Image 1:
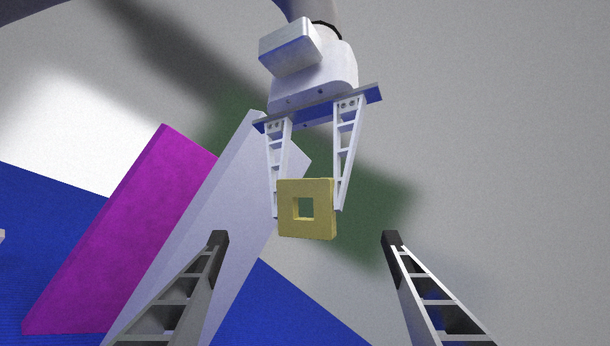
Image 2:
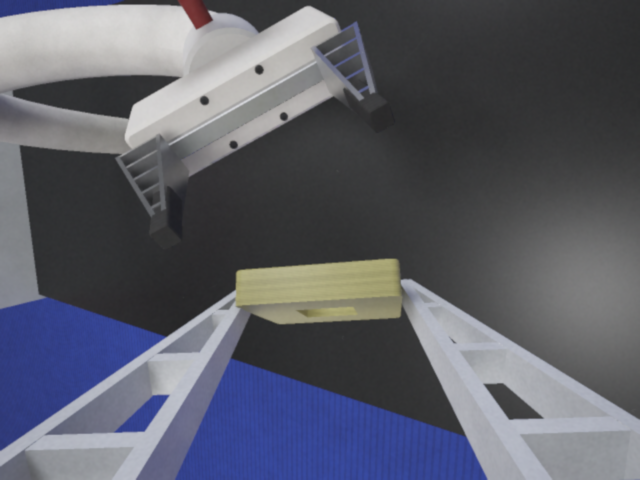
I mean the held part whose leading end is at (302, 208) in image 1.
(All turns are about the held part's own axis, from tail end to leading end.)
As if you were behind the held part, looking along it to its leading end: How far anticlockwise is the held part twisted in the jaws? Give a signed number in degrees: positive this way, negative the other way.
8
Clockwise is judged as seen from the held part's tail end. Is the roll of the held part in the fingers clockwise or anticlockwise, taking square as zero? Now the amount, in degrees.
8° anticlockwise
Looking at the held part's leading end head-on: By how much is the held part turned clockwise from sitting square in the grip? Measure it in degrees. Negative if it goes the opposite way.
8
